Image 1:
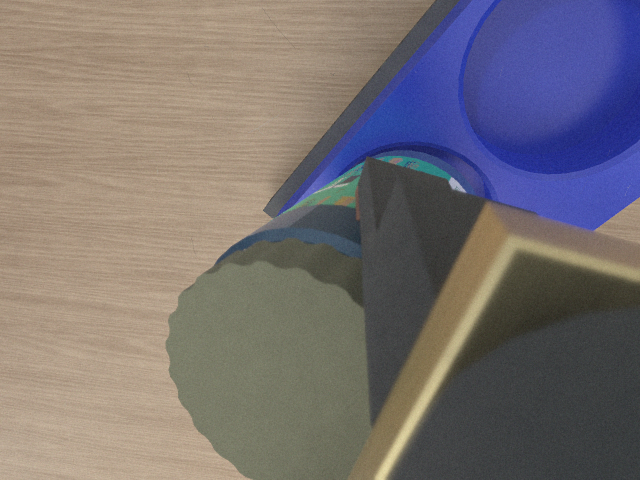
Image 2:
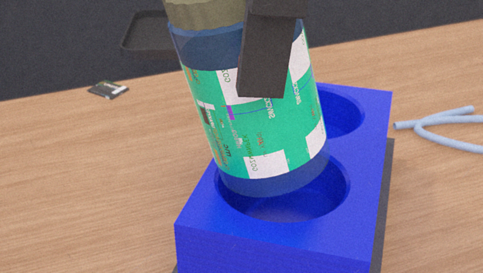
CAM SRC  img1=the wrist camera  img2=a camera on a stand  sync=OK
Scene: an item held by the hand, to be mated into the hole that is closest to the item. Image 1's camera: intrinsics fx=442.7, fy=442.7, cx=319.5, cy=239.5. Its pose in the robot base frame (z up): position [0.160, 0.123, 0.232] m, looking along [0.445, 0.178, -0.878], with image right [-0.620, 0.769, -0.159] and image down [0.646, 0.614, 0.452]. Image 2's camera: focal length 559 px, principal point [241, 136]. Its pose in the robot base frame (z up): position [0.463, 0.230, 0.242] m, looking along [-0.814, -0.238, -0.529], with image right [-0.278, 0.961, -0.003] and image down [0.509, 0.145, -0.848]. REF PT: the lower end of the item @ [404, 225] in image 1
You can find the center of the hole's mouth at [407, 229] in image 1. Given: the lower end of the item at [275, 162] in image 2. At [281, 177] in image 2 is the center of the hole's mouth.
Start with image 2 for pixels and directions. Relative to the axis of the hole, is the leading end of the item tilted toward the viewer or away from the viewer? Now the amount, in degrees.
2° away

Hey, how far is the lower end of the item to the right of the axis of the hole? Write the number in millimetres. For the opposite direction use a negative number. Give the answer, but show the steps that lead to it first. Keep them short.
Leading end at [275, 162], hole at [281, 177]
Gap along the axis ≈ 7.3 mm
Pushed straight in, it lands at [274, 173]
Its miss has a component of 7.2 px to the left
Scale that way ≈ 1.81 px/mm
Offset = 7.2 / 1.81 = 4.0 mm
Final answer: -4.0

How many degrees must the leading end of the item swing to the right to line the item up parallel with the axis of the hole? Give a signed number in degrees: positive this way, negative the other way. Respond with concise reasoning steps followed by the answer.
Leading end at [275, 162]
50 mm back along its center line: [253, 84]
If it were straight, that would be at [277, 81]
The difference has a component of 24.8 px to the left
At about 1.99 px/mm, that's 24.8 / 1.99 = 12.5 mm
Its tail end leans asin(12.5 / 50) = 14° that way, so its leading end points to the right
Final answer: -14

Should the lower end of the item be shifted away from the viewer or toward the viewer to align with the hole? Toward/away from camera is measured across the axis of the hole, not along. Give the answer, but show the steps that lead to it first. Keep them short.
Image 2: leading end at [275, 162], hole at [281, 177]
Image 1: leading end at [404, 225], hole at [407, 229]
Let g be the gap along the axis, d the offset away from image 2's camera, and s the offset to the right in image 2
s ≈ -4.0 mm
In image 2 it looks 8.0 mm out along the axis: 0.81 g + 0.59 d = 8.0
In image 1 it looks -1.5 mm out along the axis: 0.43 g - 0.75 d + 0.51 s = -1.5
Solving: g = 7.3 mm, d = 3.5 mm
Final answer: Toward
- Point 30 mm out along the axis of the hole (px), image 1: [409, 265]
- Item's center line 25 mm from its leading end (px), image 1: [388, 248]
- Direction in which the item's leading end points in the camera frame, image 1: [0.39, -0.35, 0.85]
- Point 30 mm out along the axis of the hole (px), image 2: [283, 131]
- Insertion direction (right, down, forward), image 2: [0.00, 0.85, 0.53]
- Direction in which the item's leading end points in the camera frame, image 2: [0.25, 0.81, 0.52]
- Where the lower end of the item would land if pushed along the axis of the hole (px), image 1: [404, 218]

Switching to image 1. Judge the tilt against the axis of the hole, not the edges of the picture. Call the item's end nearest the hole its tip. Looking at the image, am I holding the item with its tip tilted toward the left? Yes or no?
No

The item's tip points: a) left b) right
b

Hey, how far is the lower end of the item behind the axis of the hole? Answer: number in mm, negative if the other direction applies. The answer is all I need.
-5.2

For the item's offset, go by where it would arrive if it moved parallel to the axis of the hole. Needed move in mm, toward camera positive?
-5.2 mm
